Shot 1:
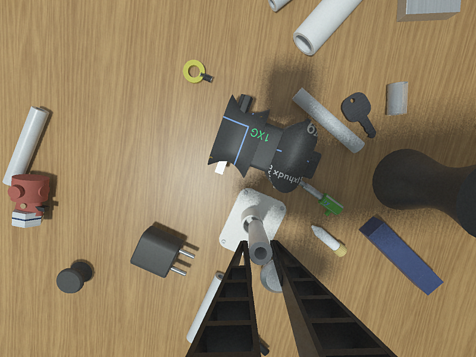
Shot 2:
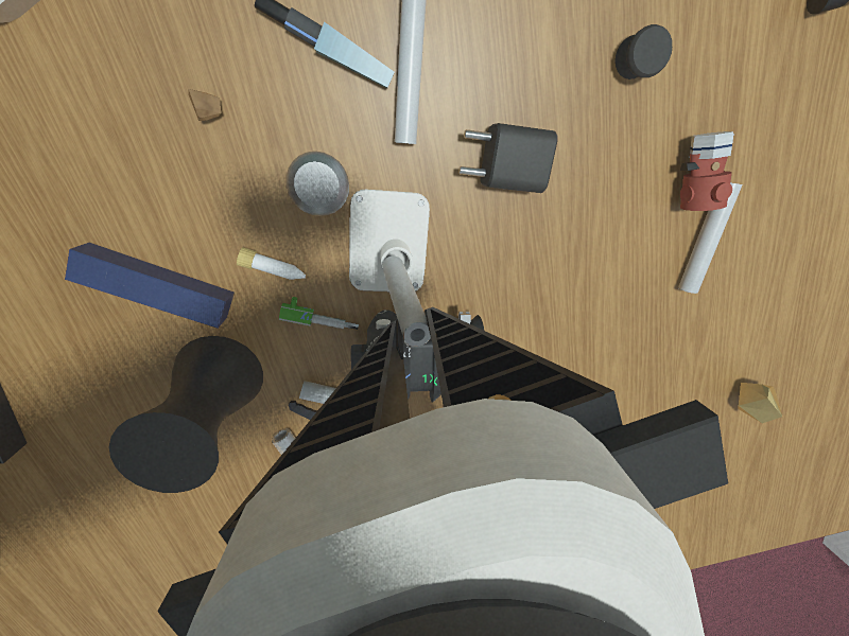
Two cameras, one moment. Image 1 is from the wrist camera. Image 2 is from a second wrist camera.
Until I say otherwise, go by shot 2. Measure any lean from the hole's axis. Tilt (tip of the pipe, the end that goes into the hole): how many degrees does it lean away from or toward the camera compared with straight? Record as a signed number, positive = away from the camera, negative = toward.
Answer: -9°
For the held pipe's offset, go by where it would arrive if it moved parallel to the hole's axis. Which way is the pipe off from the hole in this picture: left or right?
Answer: left
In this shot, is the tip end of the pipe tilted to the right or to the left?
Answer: It's tilted to the left.
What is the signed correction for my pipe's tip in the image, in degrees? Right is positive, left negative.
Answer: 4°
